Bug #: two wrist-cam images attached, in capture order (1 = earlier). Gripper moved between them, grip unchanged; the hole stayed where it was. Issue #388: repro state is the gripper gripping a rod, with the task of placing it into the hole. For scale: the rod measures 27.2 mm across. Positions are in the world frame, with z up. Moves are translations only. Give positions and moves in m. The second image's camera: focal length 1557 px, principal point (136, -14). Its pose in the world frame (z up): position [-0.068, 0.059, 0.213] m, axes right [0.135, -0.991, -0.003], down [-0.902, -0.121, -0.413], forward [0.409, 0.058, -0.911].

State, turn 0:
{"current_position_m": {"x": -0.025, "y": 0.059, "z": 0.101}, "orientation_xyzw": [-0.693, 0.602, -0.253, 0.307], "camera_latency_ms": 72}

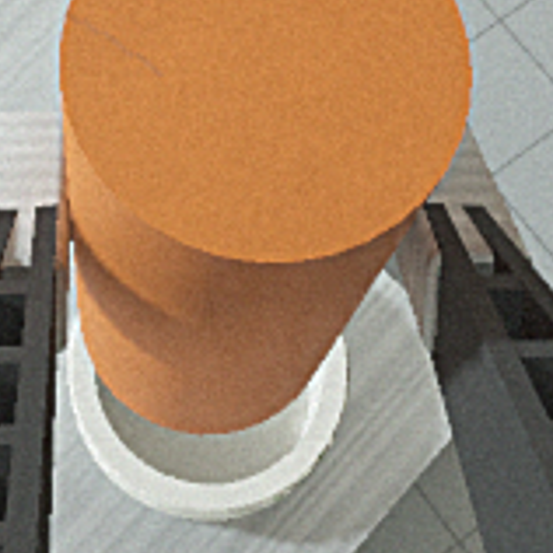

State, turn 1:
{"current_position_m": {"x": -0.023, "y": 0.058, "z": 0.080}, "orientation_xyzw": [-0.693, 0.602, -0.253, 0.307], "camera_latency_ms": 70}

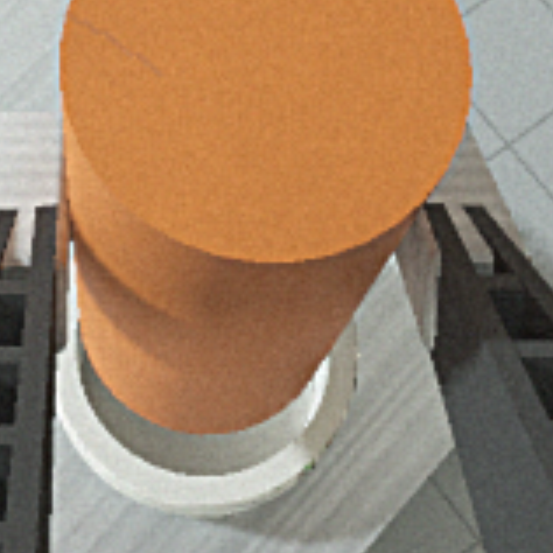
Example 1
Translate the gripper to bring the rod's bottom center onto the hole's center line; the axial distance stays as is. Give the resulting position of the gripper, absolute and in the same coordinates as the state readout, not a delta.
{"x": -0.024, "y": 0.058, "z": 0.080}
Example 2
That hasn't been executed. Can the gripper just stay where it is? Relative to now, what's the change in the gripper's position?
{"x": 0.000, "y": 0.000, "z": 0.000}
